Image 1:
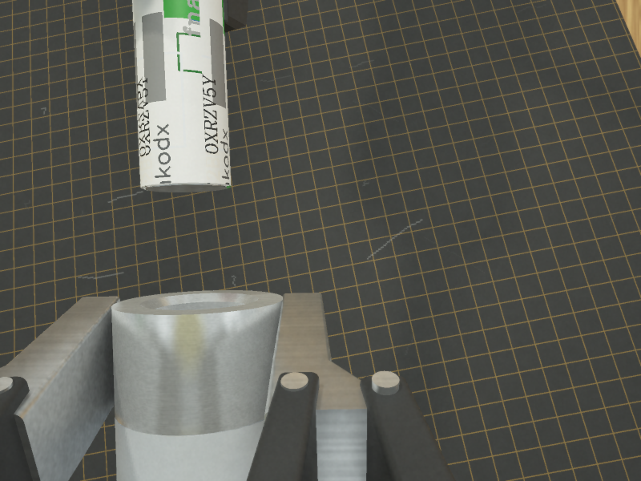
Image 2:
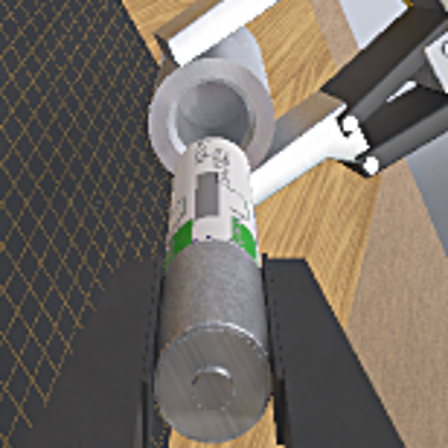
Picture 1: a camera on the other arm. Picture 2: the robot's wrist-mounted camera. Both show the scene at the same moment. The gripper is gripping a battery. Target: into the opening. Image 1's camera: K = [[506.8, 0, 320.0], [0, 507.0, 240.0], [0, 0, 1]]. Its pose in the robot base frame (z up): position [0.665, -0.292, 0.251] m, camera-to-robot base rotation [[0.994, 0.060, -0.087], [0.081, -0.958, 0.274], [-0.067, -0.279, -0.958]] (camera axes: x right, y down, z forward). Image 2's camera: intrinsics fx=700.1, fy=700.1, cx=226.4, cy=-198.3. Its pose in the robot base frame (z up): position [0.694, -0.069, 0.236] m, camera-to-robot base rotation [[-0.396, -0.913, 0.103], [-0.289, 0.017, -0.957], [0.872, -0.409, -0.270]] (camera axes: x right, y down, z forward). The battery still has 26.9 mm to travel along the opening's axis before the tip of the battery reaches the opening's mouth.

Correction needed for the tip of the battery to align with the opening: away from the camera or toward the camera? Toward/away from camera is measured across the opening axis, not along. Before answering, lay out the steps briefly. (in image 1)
Image 1: leading end at (186, 188), opening at (200, 300)
Image 2: leading end at (212, 175), opening at (211, 122)
Let g be the gap along the axis, d the offset away from image 1's camera, and s the offset to the right in image 1
s ≈ -2.6 mm
In image 1 it looks 26.9 mm out along the axis: 0.99 g + 0.14 d = 26.9
In image 2 it looks 0.2 mm across the axis (right is positive): -0.74 d - 0.67 s = 0.2
Solving: g = 26.9 mm, d = 2.1 mm
So: toward

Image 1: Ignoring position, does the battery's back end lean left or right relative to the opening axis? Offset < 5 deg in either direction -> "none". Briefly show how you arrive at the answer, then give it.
Leading end at (186, 188)
30 mm back along its center line: (181, 63)
If it were straight, that would be at (183, 63)
The difference has a component of 2.1 px left
At about 4.33 px/mm, that's 2.1 / 4.33 = 0.5 mm
Its back end leans asin(0.5 / 30) = 1° that way, so its leading end points right
So: none
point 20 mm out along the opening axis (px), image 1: (198, 217)
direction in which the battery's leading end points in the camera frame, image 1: [0.04, 1.00, 0.01]
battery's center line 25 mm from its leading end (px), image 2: (212, 230)
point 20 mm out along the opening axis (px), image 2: (211, 151)
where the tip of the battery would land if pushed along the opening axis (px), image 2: (212, 133)
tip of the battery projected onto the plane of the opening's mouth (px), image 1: (189, 300)
